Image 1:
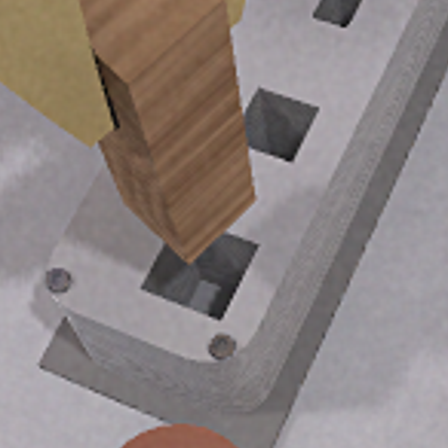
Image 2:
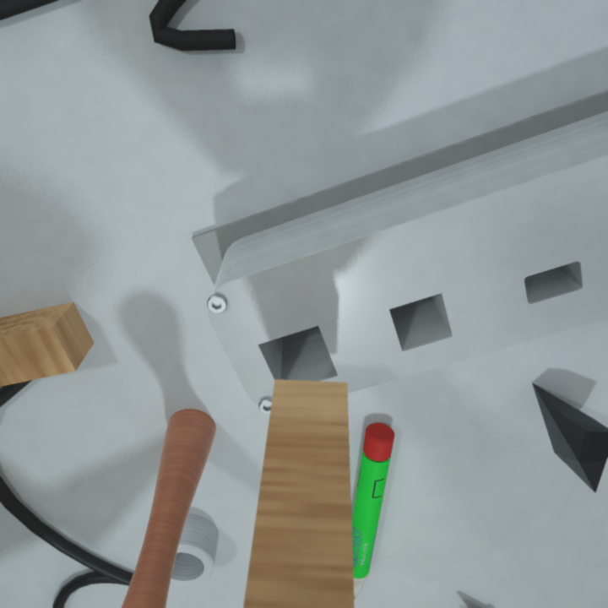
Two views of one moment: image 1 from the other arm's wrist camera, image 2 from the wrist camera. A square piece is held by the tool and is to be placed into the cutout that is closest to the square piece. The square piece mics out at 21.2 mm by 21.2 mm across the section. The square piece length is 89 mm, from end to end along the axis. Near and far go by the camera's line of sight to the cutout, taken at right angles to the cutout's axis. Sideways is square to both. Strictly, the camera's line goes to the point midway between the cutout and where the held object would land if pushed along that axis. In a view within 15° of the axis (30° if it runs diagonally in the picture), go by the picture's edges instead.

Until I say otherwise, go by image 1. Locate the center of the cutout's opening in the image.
[199, 266]
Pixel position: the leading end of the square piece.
[189, 202]
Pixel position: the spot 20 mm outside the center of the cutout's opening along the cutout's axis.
[187, 229]
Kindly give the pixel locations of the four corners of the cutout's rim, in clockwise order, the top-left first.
[179, 215], [259, 244], [221, 321], [139, 289]
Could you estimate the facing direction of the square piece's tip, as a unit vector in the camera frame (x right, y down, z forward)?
[-0.04, 0.40, 0.91]
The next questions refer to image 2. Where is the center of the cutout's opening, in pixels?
[298, 360]
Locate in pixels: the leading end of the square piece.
[310, 406]
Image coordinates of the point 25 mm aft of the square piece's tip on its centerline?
[306, 476]
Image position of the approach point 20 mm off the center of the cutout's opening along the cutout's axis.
[298, 396]
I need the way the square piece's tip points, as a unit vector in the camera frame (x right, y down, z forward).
[0.05, -0.57, 0.82]
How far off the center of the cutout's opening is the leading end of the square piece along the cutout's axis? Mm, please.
26.6 mm
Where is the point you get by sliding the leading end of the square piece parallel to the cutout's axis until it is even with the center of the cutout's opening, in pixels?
[308, 357]
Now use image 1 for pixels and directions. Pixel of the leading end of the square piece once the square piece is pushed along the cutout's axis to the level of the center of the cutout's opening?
[206, 254]
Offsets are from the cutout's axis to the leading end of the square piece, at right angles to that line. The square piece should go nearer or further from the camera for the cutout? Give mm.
Nearer, 2.8 mm.
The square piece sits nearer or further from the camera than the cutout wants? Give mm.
Further, 2.8 mm.
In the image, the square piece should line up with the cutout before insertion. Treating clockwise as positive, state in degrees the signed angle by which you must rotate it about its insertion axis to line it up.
-20°
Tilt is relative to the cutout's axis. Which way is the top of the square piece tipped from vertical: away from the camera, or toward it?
toward
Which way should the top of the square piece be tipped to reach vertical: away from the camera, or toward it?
away
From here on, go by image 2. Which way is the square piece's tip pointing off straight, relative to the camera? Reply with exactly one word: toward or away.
toward
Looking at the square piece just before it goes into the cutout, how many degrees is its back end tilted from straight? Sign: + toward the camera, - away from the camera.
-7°
